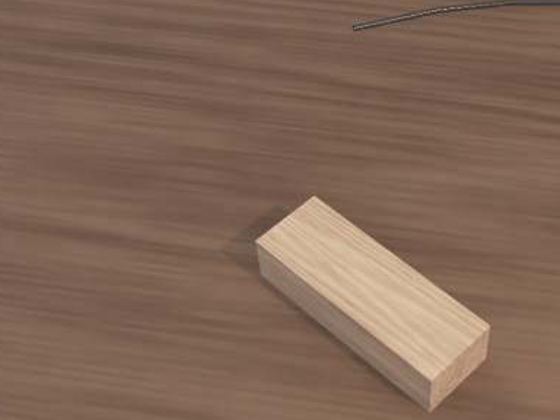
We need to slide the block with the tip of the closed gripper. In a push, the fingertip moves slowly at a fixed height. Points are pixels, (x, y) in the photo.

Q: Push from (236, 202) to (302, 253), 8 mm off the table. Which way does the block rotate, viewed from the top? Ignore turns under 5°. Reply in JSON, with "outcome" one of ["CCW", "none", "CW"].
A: {"outcome": "none"}
